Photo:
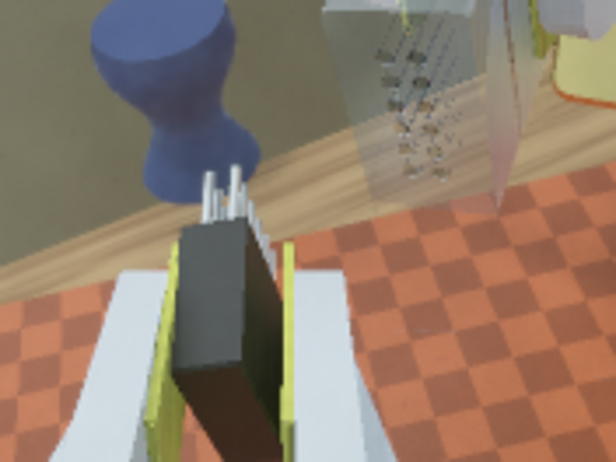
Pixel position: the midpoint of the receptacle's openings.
(414, 119)
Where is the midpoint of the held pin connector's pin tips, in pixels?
(241, 215)
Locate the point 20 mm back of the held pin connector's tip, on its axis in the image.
(234, 393)
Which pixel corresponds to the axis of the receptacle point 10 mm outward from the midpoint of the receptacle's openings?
(376, 209)
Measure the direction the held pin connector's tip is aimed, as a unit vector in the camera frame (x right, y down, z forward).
[0.01, -0.72, 0.69]
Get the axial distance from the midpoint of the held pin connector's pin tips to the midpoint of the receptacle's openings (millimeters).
2 mm
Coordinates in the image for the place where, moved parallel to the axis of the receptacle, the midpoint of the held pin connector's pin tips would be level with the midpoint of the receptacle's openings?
(248, 202)
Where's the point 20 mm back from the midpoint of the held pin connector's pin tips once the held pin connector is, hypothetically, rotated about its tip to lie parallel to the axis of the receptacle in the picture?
(151, 386)
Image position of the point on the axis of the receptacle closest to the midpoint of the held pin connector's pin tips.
(407, 133)
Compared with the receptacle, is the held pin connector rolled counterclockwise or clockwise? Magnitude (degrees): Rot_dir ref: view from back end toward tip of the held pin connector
clockwise, 1 deg
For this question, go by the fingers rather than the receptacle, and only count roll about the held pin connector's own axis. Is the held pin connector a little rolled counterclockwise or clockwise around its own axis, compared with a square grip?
counterclockwise
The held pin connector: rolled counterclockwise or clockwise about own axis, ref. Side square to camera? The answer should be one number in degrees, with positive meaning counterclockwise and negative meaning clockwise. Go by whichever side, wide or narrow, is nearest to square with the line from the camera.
18
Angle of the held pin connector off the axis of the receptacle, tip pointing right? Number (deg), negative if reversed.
-19
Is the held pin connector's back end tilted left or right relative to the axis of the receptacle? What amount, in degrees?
right, 19 deg
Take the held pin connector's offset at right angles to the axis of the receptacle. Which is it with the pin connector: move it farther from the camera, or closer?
Move it closer to the camera, 21 mm.
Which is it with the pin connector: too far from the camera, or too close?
Too far from the camera, 21 mm.
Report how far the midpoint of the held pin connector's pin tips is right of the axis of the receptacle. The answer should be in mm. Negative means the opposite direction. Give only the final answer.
-10
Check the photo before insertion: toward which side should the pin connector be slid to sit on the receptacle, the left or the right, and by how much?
The right, 10 mm
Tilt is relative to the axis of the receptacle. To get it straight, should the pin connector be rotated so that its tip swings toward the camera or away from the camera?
Toward the camera
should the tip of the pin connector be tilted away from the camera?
no
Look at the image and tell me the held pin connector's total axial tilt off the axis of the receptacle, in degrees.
22 deg
